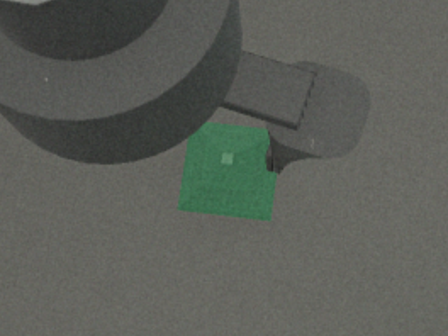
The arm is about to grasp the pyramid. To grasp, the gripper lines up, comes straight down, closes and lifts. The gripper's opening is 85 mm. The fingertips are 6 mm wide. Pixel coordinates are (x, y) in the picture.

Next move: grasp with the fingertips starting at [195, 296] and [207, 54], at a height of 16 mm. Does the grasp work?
No.
